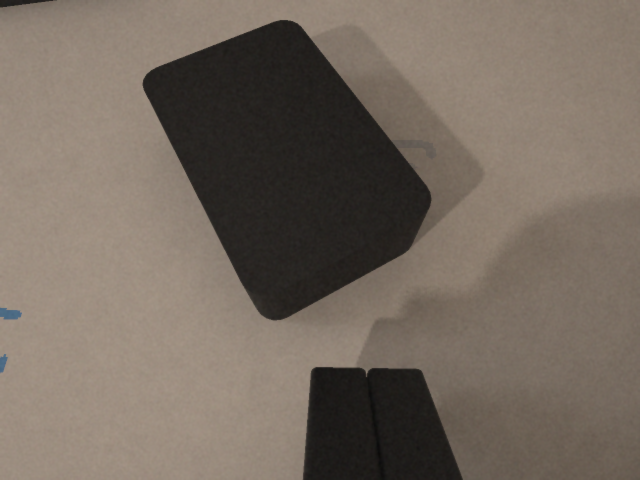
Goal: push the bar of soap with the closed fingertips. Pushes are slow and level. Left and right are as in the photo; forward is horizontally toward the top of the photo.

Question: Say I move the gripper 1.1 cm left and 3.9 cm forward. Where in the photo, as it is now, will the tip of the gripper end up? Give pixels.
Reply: [323, 245]

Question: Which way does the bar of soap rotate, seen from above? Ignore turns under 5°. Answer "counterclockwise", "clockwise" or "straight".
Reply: straight
